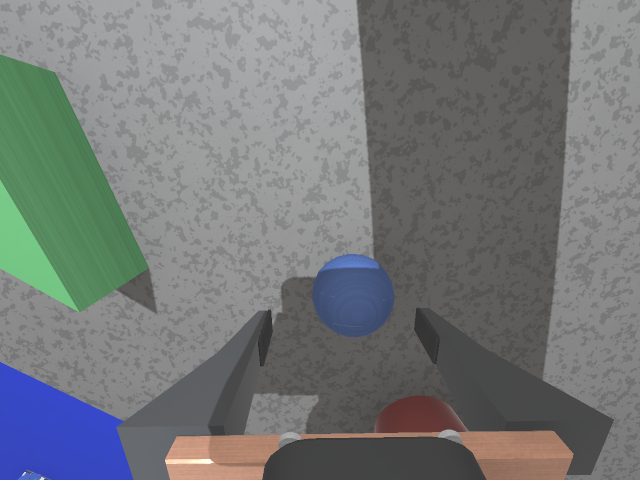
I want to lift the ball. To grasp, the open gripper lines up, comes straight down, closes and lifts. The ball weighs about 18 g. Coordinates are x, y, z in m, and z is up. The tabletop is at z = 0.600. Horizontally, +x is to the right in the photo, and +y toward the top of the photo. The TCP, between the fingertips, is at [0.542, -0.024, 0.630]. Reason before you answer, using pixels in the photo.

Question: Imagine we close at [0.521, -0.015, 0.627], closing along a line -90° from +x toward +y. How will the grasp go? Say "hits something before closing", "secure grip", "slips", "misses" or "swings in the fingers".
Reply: Open fingertips: [299, 357] and [296, 230]
Their height above the table: 0.027 m
Way in: clear.
Between the pads: nothing. They close 0.002 m to the side of it.
Answer: misses
